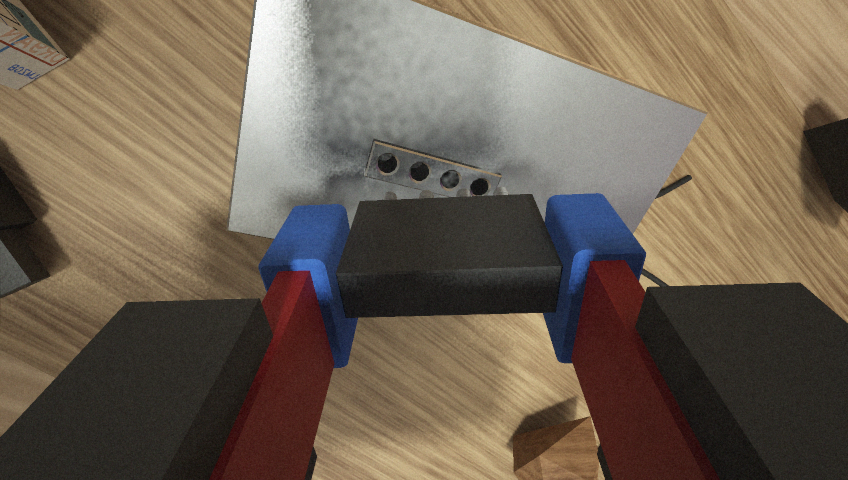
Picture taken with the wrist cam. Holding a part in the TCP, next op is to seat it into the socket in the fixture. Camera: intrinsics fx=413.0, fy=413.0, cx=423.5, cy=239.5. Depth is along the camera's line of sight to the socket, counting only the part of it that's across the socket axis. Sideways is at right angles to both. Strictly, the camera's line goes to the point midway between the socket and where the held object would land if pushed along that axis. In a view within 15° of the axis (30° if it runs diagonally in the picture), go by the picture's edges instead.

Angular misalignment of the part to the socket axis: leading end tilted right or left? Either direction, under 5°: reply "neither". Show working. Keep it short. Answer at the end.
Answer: Leading end at (444, 195)
30 mm back along its center line: (448, 283)
If it were straight, that would be at (485, 273)
The difference has a component of 37.7 px left
At about 6.43 px/mm, that's 37.7 / 6.43 = 5.9 mm
Its rear end leans asin(5.9 / 30) = 11° that way, so its leading end points right
Final answer: Right
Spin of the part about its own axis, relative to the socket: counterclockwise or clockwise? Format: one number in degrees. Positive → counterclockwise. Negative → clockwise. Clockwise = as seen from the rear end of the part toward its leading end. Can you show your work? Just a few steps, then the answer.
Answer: Across its leading end, its midline runs from (383, 198) to (507, 192)
Matched to the socket, that would run from (385, 176) to (501, 213)
So it's rolled about 22° counterclockwise
Final answer: +22
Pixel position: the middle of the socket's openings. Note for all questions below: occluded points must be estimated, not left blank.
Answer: (435, 176)
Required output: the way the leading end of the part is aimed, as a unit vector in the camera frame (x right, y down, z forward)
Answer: [0.03, -0.55, 0.84]
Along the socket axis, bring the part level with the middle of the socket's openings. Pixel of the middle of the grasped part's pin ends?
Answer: (434, 176)
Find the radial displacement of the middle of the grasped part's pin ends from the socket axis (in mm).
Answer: 0.2
